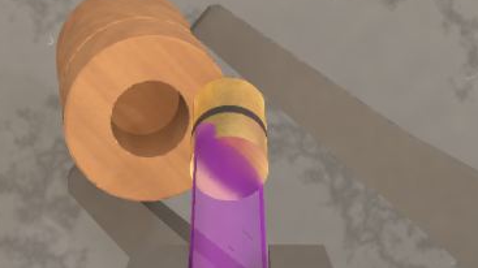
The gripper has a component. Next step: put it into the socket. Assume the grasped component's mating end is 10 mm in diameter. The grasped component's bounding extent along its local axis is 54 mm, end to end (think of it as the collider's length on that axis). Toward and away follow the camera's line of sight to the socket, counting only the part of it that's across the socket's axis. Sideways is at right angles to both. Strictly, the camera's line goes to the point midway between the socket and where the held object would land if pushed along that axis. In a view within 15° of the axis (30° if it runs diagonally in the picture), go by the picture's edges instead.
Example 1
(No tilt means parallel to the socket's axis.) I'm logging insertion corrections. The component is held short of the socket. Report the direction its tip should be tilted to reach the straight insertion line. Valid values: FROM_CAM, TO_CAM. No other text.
FROM_CAM

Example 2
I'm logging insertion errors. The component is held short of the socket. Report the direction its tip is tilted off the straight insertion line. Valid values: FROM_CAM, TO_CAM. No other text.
TO_CAM

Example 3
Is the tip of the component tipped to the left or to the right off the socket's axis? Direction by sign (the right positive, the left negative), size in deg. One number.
+16

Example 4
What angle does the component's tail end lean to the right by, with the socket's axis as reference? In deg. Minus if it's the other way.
-16
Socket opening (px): x=150, y=119
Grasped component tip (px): x=228, y=106
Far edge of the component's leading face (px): x=243, y=132
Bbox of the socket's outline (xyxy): [111, 81, 189, 157]
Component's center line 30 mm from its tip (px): x=229, y=255
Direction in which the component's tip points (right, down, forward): [0.00, -0.41, 0.91]
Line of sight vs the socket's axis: 18 degrees

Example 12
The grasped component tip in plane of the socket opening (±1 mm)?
No
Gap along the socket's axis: 8.2 mm
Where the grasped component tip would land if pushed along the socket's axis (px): x=218, y=90
